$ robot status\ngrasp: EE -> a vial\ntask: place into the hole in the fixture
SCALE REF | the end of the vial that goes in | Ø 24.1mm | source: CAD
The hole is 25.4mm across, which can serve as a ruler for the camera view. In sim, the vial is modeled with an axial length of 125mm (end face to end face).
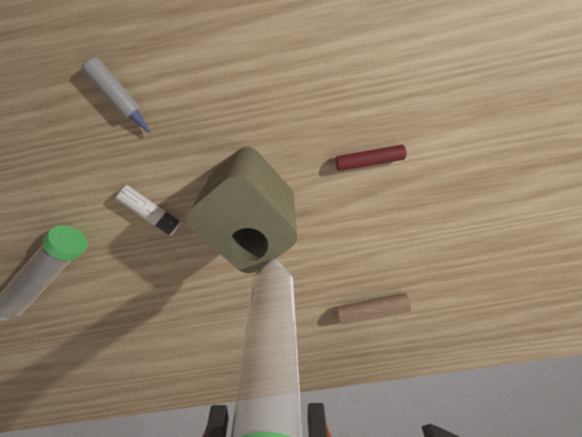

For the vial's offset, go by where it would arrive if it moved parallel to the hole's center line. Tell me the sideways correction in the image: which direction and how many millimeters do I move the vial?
Left, 17.3 mm
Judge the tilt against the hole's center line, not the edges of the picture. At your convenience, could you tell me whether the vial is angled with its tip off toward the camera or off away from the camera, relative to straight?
Away
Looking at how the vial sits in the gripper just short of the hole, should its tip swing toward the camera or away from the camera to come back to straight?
Its tip should swing 4° toward the camera.
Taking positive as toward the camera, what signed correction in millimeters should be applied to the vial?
+10.5 mm
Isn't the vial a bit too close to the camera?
No
